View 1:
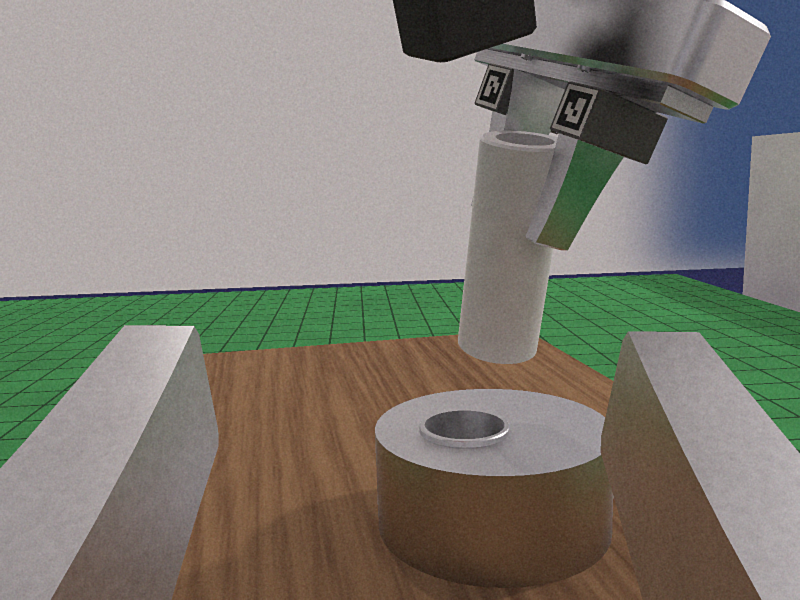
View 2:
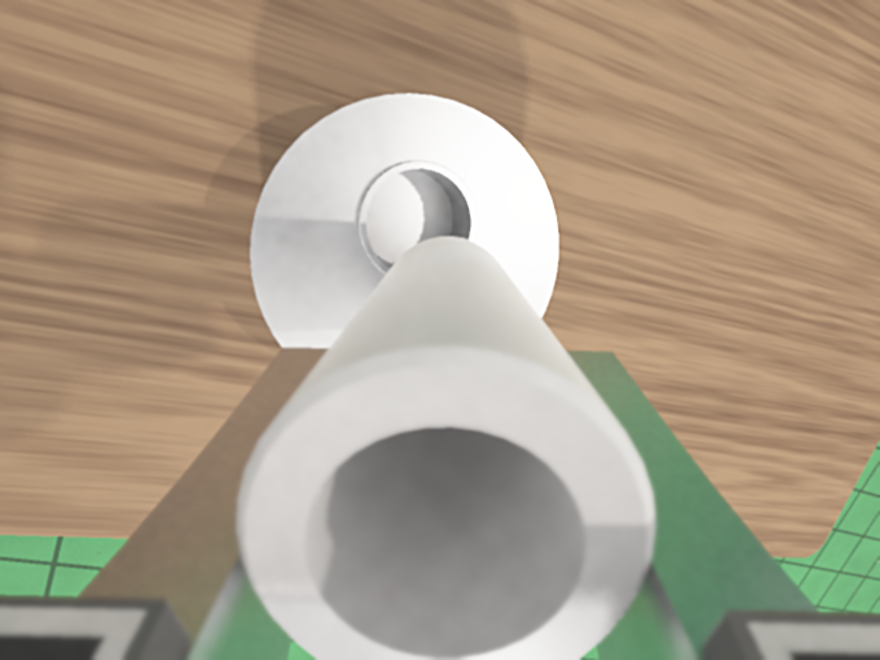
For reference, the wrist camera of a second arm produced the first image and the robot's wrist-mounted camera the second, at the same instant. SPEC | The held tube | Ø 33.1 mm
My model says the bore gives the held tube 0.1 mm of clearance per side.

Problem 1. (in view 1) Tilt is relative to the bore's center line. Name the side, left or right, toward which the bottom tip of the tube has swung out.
left

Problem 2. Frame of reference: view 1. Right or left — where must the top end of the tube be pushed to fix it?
It must be pushed to the left.

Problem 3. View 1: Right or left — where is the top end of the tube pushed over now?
It is pushed over to the right.

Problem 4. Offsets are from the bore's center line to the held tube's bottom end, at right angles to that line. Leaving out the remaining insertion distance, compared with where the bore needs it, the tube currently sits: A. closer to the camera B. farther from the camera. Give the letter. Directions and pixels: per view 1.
B

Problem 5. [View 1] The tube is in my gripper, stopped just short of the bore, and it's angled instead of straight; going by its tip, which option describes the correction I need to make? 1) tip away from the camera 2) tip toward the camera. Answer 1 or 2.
2

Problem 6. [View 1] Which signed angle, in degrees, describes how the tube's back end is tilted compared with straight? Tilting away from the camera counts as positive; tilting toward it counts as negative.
-13°

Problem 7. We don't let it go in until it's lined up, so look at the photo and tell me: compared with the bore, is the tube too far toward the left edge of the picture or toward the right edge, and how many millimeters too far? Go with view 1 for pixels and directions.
Toward the right edge, 13.9 mm
